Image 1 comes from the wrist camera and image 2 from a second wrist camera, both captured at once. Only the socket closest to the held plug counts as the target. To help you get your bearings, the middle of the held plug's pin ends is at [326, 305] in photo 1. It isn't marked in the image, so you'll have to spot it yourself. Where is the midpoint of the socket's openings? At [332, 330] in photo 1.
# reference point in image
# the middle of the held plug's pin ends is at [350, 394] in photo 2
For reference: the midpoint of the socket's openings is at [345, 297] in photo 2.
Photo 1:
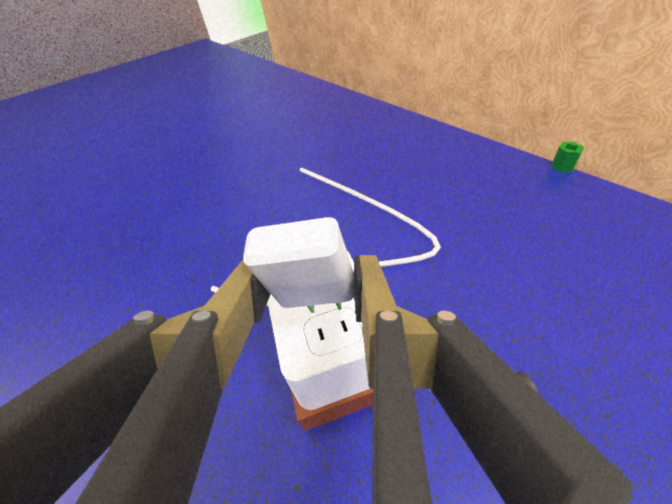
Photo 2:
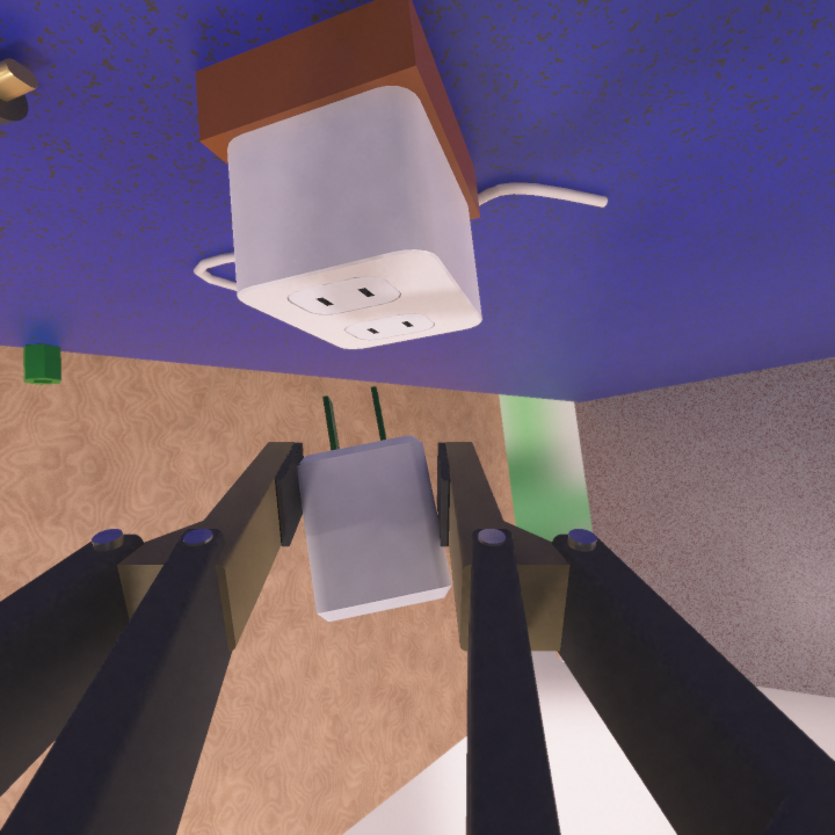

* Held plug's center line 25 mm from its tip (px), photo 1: [312, 279]
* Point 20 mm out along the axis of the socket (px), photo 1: [327, 309]
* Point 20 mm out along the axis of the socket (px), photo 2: [351, 367]
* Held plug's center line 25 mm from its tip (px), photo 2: [366, 486]
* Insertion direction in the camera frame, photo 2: [-0.11, -0.99, 0.12]
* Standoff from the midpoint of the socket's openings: 28 mm
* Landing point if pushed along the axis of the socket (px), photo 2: [341, 293]
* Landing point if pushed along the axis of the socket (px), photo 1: [333, 335]
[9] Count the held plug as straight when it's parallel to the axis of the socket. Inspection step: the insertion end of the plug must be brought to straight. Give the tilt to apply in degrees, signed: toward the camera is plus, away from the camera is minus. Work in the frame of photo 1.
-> 8°
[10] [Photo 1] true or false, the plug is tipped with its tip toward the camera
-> false
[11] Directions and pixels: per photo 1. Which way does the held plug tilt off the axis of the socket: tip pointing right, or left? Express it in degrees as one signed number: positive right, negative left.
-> +7
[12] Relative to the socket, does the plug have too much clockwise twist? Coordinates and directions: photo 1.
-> Yes.
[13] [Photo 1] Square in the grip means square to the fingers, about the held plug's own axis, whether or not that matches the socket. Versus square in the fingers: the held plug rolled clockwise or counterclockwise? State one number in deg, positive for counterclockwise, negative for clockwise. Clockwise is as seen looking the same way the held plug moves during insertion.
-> +1
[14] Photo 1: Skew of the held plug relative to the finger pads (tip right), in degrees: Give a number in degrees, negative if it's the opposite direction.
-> +11
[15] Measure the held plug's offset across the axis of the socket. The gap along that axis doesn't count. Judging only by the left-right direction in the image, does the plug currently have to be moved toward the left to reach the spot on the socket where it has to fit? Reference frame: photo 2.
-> No
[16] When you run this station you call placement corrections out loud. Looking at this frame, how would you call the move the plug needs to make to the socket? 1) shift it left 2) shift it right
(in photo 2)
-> 2
